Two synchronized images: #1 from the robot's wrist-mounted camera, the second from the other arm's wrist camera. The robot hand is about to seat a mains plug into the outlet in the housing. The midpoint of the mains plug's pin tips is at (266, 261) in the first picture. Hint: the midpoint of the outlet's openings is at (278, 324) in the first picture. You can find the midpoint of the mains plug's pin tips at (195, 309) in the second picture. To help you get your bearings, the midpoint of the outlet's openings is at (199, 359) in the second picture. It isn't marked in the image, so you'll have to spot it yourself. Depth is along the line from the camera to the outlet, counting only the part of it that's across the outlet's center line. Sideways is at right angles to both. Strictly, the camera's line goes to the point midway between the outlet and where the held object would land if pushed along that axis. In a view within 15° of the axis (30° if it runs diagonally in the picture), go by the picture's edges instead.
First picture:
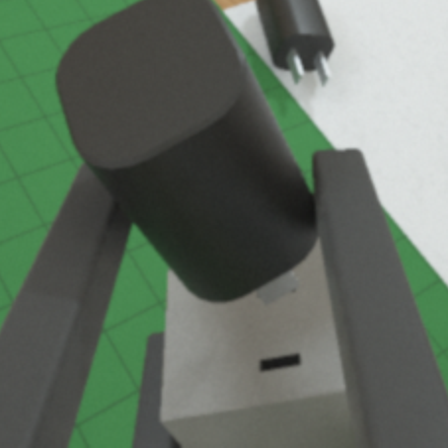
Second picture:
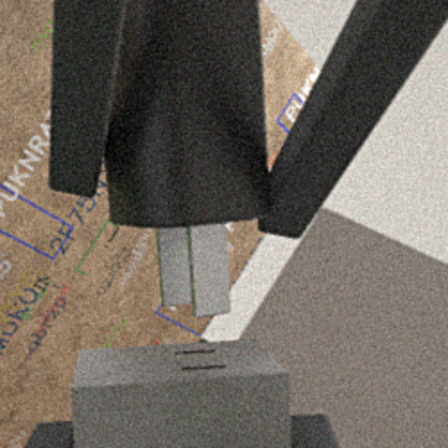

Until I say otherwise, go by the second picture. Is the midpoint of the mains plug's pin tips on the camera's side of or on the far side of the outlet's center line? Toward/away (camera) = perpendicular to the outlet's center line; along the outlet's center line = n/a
Far side
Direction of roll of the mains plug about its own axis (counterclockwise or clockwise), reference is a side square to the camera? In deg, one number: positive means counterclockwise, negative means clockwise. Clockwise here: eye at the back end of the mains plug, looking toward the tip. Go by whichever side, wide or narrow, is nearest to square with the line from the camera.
25
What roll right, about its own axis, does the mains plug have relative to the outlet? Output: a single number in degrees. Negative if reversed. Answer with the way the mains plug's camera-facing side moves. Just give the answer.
20
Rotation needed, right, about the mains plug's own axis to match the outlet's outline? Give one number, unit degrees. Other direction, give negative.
-20
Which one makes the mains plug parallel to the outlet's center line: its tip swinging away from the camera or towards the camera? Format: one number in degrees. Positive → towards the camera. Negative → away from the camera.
3
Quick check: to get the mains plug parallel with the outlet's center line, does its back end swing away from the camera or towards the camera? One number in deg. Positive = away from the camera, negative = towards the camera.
3
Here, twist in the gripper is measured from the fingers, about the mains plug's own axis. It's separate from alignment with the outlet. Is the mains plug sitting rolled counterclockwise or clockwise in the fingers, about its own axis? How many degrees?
Counterclockwise, 21°
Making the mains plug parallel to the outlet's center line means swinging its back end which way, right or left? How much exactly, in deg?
Right, 1°
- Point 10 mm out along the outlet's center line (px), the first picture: (261, 294)
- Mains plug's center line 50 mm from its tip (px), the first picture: (152, 80)
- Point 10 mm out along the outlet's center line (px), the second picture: (196, 298)
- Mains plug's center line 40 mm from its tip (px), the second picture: (177, 65)
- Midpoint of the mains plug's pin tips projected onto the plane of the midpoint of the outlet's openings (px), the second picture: (196, 350)
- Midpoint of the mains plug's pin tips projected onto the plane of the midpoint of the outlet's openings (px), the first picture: (277, 283)
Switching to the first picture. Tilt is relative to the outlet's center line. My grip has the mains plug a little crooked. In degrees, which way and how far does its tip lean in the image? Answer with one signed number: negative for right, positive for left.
-3°
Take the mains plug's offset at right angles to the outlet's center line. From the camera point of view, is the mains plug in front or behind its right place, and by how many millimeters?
Behind, 6.7 mm
